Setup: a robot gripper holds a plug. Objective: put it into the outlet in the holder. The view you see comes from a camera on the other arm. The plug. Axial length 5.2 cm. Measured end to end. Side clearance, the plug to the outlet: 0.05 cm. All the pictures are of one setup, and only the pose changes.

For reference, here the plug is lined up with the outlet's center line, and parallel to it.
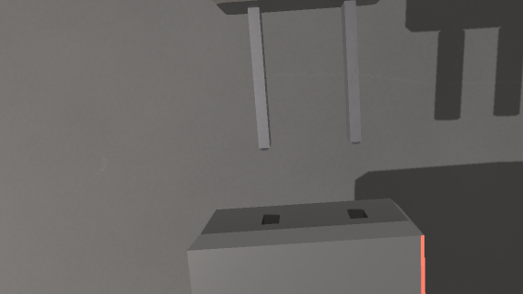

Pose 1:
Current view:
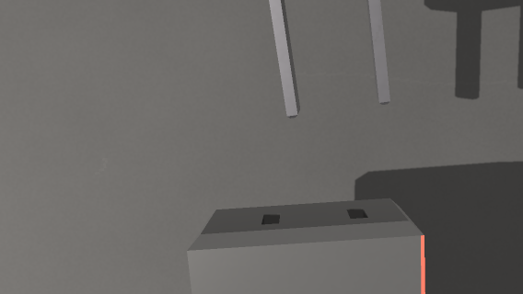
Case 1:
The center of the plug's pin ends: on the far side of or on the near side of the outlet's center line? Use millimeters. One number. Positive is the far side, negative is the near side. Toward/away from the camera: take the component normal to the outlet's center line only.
0.3
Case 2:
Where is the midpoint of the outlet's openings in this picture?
(314, 216)
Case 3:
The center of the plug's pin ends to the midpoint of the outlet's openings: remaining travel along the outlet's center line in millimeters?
15.2 mm
